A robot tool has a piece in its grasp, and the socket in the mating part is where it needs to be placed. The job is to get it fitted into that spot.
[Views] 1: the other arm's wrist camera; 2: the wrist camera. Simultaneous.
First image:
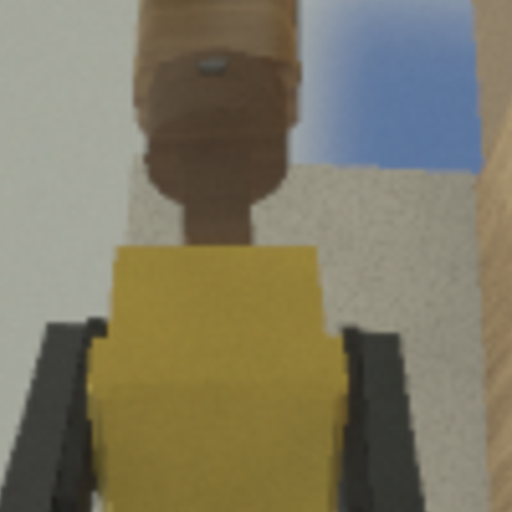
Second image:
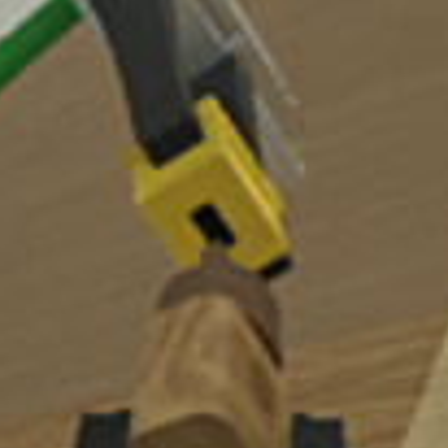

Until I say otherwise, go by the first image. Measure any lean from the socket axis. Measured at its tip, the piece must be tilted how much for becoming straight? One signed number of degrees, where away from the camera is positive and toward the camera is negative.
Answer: -9°

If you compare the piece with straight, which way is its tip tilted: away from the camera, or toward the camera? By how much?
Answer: Away from the camera, 9 degrees
